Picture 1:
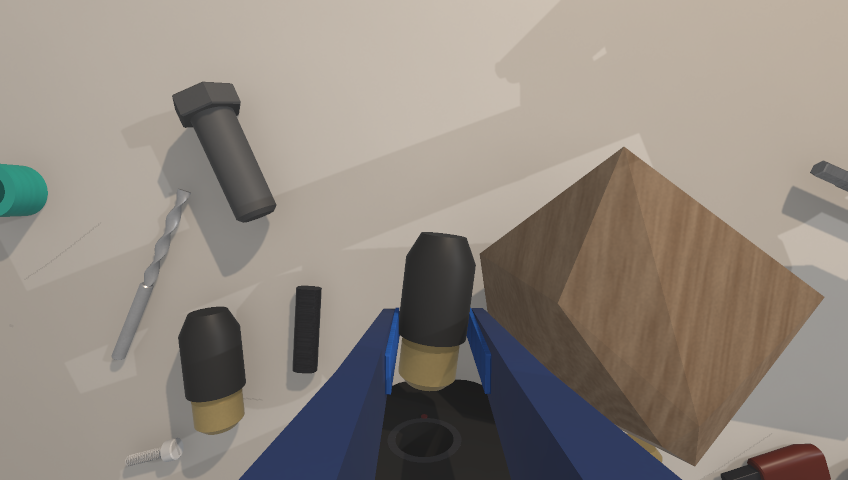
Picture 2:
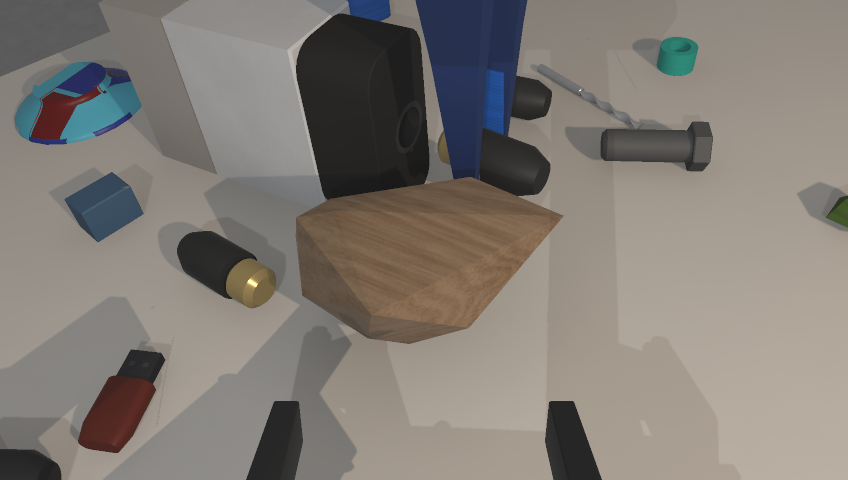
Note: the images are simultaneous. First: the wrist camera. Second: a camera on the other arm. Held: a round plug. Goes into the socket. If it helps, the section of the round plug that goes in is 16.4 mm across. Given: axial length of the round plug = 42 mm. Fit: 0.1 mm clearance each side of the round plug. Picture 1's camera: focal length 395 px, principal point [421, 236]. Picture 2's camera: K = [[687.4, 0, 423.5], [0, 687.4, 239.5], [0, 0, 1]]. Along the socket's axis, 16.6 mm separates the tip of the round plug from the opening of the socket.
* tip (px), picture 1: [425, 381]
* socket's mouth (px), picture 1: [424, 438]
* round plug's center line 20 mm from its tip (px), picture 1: [434, 313]
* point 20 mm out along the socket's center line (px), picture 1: [423, 371]
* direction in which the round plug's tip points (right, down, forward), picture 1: [-0.12, 0.99, 0.09]
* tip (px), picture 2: [445, 140]
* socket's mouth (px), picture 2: [409, 127]
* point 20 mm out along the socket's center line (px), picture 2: [454, 140]
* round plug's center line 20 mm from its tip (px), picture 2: [489, 157]
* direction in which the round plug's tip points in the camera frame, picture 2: [-0.81, -0.39, 0.45]
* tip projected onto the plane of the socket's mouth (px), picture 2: [408, 130]
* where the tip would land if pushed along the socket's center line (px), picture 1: [426, 436]
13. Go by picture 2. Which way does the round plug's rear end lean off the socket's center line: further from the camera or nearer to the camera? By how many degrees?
6° nearer
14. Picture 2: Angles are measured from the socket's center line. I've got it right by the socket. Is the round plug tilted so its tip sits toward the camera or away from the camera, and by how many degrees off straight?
Tip away from the camera, 6°
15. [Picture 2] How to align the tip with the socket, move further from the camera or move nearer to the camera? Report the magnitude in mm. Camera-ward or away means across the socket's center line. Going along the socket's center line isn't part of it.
0.1 mm nearer
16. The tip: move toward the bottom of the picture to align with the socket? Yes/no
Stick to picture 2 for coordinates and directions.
no
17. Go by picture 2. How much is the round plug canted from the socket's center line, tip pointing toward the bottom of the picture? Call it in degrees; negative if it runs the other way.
-5
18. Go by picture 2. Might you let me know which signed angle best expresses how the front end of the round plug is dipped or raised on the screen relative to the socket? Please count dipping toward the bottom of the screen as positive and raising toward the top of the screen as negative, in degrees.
-5°
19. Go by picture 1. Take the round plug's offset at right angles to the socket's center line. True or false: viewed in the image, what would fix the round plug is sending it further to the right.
False
